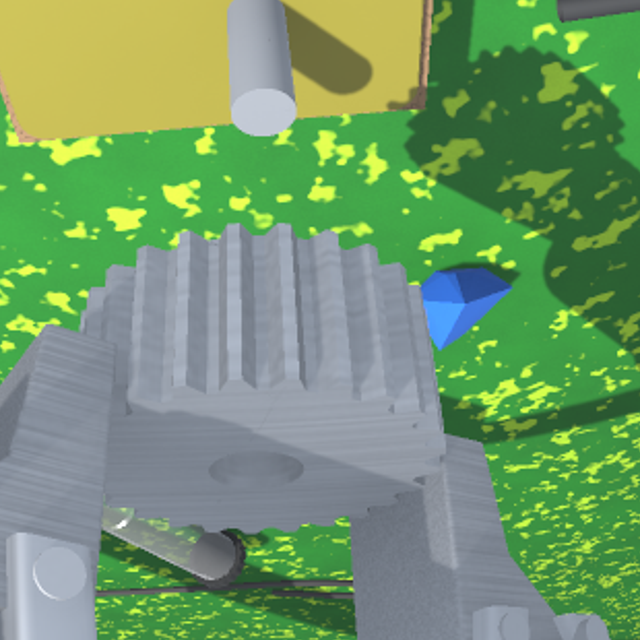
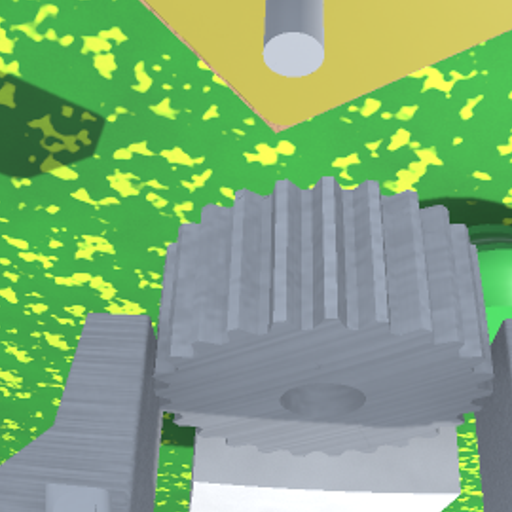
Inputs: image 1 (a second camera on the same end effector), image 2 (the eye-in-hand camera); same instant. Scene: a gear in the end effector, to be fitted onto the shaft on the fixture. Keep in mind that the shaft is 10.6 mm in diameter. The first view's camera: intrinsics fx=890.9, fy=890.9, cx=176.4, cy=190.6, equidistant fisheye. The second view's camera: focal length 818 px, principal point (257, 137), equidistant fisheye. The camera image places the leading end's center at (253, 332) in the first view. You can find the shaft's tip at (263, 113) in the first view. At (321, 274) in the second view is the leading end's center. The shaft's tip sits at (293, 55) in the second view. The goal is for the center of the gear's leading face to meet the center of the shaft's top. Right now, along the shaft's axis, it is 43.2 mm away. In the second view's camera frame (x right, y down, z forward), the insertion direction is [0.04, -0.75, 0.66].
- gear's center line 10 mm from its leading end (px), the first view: (255, 402)
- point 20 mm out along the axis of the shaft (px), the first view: (270, 208)
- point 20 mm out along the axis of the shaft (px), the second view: (292, 143)
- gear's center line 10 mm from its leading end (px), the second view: (322, 338)
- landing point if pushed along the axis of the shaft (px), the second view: (319, 59)
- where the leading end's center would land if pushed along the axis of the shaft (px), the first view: (242, 99)
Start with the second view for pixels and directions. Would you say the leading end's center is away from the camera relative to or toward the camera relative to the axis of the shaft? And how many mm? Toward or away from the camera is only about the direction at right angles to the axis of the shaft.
1 mm away
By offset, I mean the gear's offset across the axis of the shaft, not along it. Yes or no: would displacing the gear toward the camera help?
Yes
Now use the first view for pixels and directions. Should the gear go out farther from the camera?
Yes
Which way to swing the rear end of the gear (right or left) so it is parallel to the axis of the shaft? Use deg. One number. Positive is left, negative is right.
-1
